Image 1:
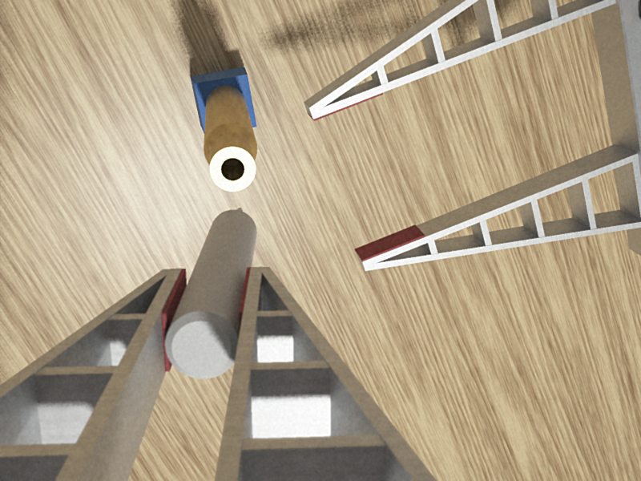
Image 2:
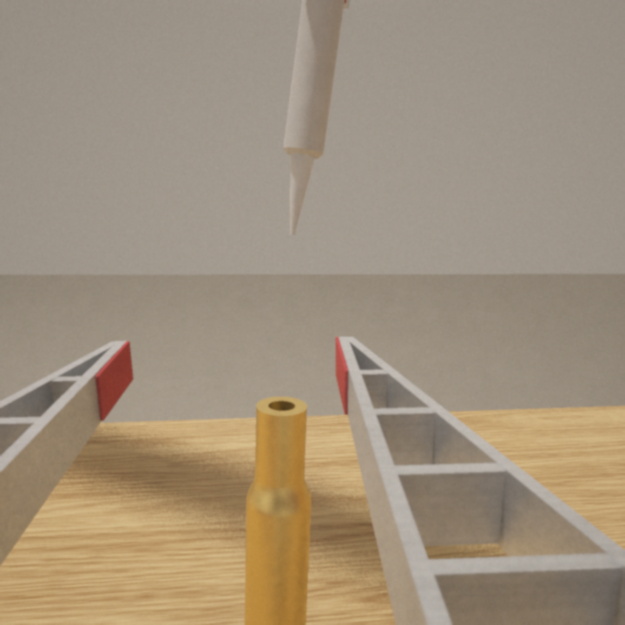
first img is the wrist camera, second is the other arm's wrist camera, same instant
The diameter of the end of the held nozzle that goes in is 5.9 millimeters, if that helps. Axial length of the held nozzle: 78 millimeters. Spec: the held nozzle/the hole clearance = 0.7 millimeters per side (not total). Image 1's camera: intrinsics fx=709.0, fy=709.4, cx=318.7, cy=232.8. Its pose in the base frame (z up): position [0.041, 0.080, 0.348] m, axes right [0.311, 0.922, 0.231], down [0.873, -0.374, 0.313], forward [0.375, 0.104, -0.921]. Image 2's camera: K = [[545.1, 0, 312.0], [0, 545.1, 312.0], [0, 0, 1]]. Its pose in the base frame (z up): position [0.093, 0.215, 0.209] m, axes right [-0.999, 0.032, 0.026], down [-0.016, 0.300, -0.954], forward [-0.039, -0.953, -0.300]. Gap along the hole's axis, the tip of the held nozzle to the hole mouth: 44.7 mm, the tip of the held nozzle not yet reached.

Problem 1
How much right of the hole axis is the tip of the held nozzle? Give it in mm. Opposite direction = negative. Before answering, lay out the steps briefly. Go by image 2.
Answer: Tip at (292, 234), hole at (281, 405)
Gap along the axis ≈ 44.7 mm
Pushed straight in, it lands at (286, 407)
Its miss has a component of 4.9 px right
Scale that way ≈ 3.82 px/mm
Offset = 4.9 / 3.82 = 1.3 mm
So: 1.3
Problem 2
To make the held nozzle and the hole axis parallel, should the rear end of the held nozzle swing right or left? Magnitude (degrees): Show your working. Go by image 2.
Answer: Tip at (292, 234)
50 mm back along its center line: (321, 18)
If it were straight, that would be at (299, 11)
The difference has a component of 22.5 px right
At about 4.38 px/mm, that's 22.5 / 4.38 = 5.1 mm
Its rear end leans asin(5.1 / 50) = 6° that way, so its tip points left
So: left, 6 degrees
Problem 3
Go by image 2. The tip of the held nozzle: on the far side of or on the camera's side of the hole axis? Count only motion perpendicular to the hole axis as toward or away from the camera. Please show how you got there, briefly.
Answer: Image 2: tip at (292, 234), hole at (281, 405)
Image 1: tip at (239, 209), hole at (232, 169)
Let g be the gap along the axis, d the offset away from image 2's camera, and s the offset to the right in image 2
s ≈ 1.3 mm
In image 2 it looks 41.1 mm out along the axis: 0.93 g + 0.37 d = 41.1
In image 1 it looks 0.7 mm across the axis (right is positive): -0.96 d - 0.26 s = 0.7
Solving: g = 44.6 mm, d = -1.1 mm
So: camera's side
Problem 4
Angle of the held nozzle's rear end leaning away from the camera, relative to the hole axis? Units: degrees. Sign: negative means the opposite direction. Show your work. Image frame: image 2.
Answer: Tip at (292, 234)
50 mm back along its center line: (321, 18)
If it were straight, that would be at (299, 11)
The difference has a component of 4.8 px away from the camera
At about 1.42 px/mm, that's 4.8 / 1.42 = 3.4 mm
Its rear end leans asin(3.4 / 50) = 4° that way, so its tip points towards the camera
So: 4
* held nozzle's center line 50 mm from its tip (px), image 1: (220, 278)
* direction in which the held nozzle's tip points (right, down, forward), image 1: [-0.04, -0.26, 0.96]
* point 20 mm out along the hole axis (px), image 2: (283, 331)
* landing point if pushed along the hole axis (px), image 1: (234, 164)
